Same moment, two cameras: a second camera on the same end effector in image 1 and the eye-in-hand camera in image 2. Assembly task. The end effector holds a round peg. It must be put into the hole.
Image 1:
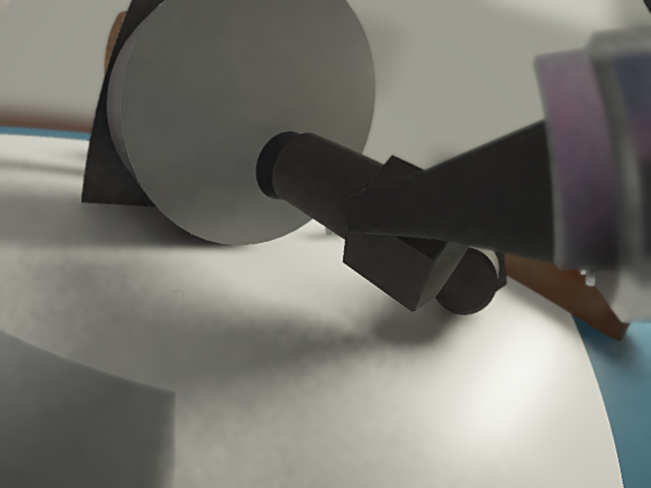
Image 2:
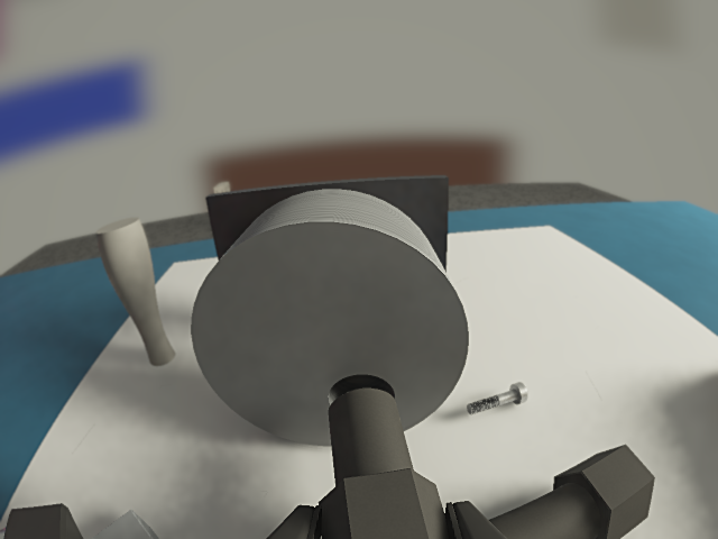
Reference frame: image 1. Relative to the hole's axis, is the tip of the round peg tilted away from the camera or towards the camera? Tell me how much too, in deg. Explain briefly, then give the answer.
Tip at [297, 165]
50 mm back along its center line: [419, 234]
If it were straight, that would be at [420, 214]
The difference has a component of 9.7 px away from the camera
At about 1.56 px/mm, that's 9.7 / 1.56 = 6.2 mm
Its back end leans asin(6.2 / 50) = 7° that way, so its tip points towards the camera
Answer: Towards, 7 degrees
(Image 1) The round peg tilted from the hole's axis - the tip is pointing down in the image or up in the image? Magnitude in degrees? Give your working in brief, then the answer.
Tip at [297, 165]
50 mm back along its center line: [419, 234]
If it were straight, that would be at [420, 214]
The difference has a component of 18.6 px down in the image
At about 3.78 px/mm, that's 18.6 / 3.78 = 4.9 mm
Its back end leans asin(4.9 / 50) = 6° that way, so its tip points up in the image
Answer: Up, 6 degrees
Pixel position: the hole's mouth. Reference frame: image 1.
[286, 166]
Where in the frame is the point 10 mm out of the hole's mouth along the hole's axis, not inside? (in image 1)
[303, 172]
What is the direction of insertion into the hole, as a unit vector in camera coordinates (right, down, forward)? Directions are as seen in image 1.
[-0.68, -0.40, 0.62]
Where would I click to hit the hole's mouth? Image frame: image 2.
[361, 398]
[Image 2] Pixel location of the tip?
[361, 406]
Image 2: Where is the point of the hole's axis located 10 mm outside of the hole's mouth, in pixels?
[362, 417]
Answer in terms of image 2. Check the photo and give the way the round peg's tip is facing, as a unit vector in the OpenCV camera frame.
[-0.13, -0.50, 0.85]
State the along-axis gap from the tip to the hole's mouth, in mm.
5.8 mm
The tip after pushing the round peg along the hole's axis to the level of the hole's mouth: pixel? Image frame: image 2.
[361, 395]
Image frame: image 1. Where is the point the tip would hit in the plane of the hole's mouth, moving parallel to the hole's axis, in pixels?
[287, 161]
